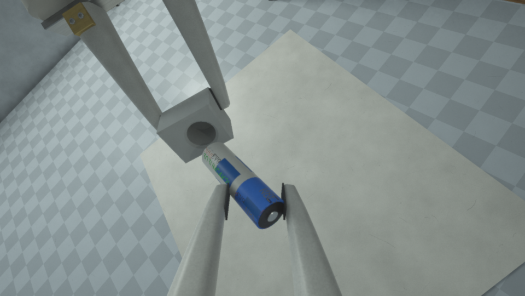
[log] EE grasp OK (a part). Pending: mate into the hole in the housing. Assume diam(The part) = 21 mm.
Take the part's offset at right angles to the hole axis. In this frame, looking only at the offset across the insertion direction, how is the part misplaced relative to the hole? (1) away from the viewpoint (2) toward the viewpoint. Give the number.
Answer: 1

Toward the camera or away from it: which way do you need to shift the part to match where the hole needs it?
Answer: Toward
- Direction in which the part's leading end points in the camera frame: [-0.59, -0.48, 0.65]
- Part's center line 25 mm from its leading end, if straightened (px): [216, 176]
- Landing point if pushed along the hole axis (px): [213, 144]
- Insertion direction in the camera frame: [-0.19, -0.59, 0.78]
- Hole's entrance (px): [201, 135]
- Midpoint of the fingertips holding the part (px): [255, 189]
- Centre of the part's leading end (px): [214, 154]

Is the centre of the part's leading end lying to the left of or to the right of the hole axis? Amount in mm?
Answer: 8.9 mm right
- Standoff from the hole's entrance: 12.4 mm

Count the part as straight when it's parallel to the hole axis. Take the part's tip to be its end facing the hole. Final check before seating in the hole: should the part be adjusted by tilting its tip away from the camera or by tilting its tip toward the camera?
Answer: It should be adjusted by tilting its tip 2.8° toward the camera.

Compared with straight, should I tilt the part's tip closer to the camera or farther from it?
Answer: Closer to the camera.
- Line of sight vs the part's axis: 42.9°
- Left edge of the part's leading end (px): [201, 158]
